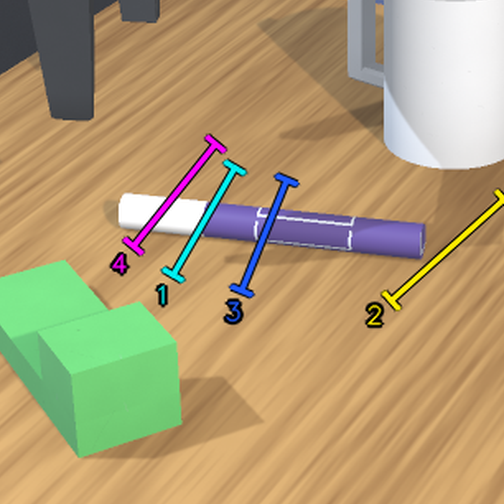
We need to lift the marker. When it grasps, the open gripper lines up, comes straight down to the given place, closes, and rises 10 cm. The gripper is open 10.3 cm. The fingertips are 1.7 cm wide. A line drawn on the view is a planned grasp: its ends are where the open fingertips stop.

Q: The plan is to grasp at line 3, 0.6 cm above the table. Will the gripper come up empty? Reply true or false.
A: false
